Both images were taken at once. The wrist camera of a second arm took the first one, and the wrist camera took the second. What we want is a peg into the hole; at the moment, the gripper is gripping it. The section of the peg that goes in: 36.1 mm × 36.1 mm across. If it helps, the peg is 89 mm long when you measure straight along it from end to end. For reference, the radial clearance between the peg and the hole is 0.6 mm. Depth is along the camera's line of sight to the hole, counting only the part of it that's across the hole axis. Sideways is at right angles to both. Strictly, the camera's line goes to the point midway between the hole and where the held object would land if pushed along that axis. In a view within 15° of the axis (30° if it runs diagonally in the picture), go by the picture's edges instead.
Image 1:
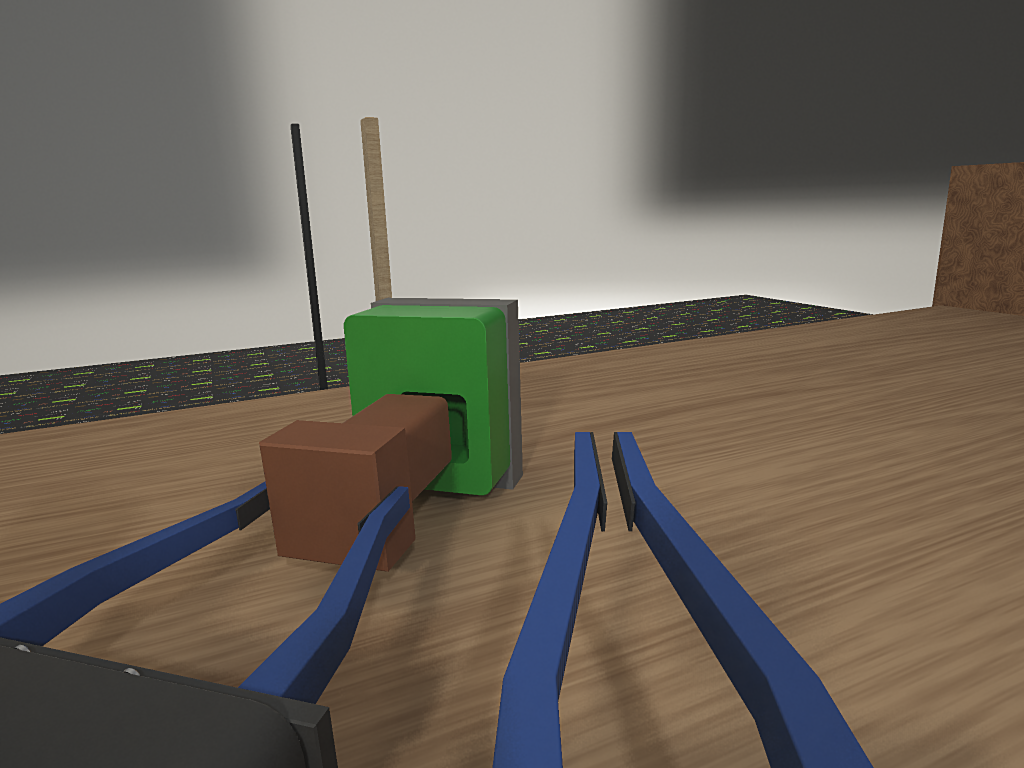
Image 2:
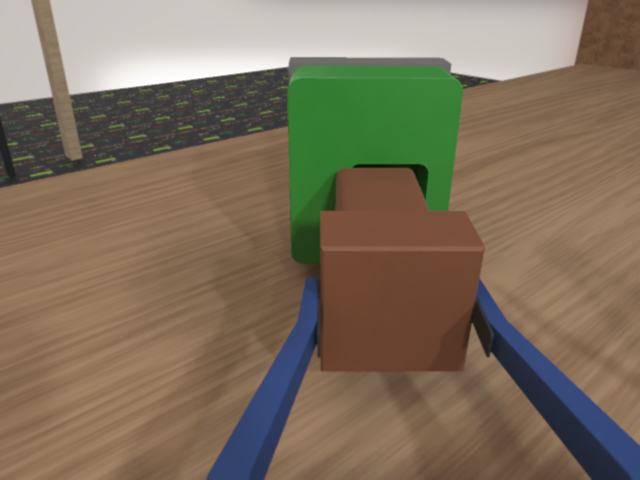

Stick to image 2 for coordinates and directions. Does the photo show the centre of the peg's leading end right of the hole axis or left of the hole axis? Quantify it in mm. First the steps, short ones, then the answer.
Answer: Tip at (373, 202), hole at (387, 200)
Gap along the axis ≈ 4.3 mm
Pushed straight in, it lands at (372, 199)
Its miss has a component of 13.5 px left
Scale that way ≈ 2.09 px/mm
Offset = 13.5 / 2.09 = 6.5 mm
Answer: 6.5 mm left

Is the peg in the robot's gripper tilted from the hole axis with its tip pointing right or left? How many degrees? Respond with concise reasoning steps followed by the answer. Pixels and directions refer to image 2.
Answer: Tip at (373, 202)
50 mm back along its center line: (384, 255)
If it were straight, that would be at (385, 252)
The difference has a component of 1.2 px left
At about 2.57 px/mm, that's 1.2 / 2.57 = 0.5 mm
Its back end leans asin(0.5 / 50) = 1° that way, so its tip points right
Answer: 1° right

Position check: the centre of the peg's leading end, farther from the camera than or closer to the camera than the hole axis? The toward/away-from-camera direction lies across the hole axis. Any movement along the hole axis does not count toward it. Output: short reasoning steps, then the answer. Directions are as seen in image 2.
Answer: Image 2: tip at (373, 202), hole at (387, 200)
Image 1: tip at (417, 428), hole at (433, 427)
Let g be the gap along the axis, d the offset away from image 2's camera, and s the offset to the right in image 2
s ≈ -6.5 mm
In image 2 it looks -1.0 mm out along the axis: 0.4 g + 0.91 d + 0.03 s = -1.0
In image 1 it looks -5.0 mm across the axis (down is positive): 0.92 d + 0.39 s = -5.0
Solving: g = 4.1 mm, d = -2.7 mm
Answer: Closer

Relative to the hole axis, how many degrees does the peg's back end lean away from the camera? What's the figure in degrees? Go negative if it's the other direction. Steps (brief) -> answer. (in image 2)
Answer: Tip at (373, 202)
50 mm back along its center line: (384, 255)
If it were straight, that would be at (385, 252)
The difference has a component of 2.8 px farther from the camera
At about 2.23 px/mm, that's 2.8 / 2.23 = 1.3 mm
Its back end leans asin(1.3 / 50) = 1° that way, so its tip points closer to the camera
Answer: 1
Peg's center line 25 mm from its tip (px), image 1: (395, 446)
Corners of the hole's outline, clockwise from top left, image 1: (398, 391), (466, 395), (469, 464), (403, 458)
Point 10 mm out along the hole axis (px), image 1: (425, 434)
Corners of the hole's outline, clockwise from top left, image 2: (349, 163), (429, 164), (422, 235), (347, 234)
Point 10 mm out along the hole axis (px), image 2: (389, 209)
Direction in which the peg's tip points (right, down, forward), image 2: [0.00, -0.48, 0.88]
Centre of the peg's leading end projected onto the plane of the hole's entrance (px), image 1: (421, 425)

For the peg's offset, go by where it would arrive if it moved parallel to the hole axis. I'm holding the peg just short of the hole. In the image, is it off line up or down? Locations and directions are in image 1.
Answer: up

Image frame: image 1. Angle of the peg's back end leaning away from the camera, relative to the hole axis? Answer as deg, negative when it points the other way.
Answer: 1

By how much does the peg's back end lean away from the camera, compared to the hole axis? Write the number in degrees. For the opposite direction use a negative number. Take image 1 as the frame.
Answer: 1
